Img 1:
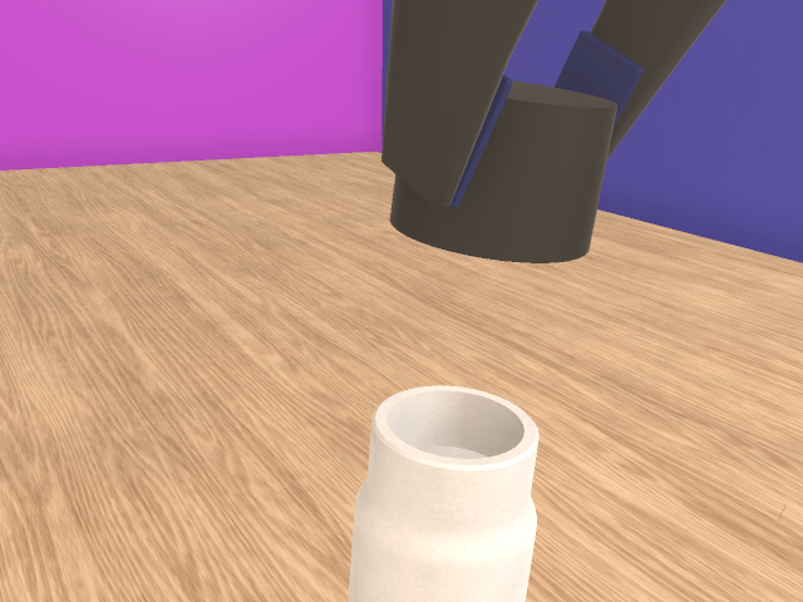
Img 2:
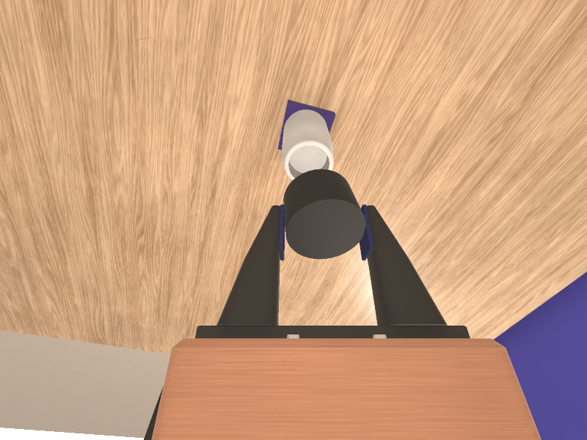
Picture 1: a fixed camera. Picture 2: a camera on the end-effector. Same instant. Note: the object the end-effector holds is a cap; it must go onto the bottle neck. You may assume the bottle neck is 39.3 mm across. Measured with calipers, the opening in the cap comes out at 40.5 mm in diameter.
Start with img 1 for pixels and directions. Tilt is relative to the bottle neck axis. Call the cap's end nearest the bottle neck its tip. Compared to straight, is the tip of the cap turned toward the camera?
Yes
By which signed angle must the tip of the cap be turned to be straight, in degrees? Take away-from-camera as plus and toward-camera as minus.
+3°
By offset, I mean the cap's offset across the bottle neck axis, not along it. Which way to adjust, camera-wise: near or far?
Near.
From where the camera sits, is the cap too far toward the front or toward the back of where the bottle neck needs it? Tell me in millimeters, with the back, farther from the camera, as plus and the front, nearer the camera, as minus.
+2.0 mm
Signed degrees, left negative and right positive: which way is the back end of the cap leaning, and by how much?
+3°
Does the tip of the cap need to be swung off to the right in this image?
Yes.
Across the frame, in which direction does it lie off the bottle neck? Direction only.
right
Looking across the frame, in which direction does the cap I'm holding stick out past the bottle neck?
To the right.
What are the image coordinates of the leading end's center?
(488, 233)
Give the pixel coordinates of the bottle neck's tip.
(455, 422)
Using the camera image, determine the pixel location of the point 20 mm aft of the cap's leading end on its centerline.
(503, 142)
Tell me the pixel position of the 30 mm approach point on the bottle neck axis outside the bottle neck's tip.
(468, 304)
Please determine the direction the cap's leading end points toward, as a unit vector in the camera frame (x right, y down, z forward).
[-0.13, 0.94, 0.31]
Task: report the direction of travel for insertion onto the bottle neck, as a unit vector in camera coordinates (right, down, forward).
[-0.08, 0.93, 0.37]
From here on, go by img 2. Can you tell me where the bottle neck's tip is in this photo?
(308, 165)
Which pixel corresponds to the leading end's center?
(317, 199)
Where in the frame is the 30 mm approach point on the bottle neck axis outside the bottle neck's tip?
(311, 185)
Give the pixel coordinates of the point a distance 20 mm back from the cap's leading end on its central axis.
(322, 219)
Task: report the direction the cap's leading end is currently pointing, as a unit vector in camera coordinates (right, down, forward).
[-0.07, -0.64, 0.77]
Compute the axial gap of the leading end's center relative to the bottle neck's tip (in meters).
0.0462
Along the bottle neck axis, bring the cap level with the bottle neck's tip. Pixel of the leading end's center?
(312, 166)
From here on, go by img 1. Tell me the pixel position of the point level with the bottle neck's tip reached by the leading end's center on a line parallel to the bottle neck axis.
(467, 419)
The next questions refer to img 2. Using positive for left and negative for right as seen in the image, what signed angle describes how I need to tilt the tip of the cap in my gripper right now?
-4°
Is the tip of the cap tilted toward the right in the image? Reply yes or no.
no
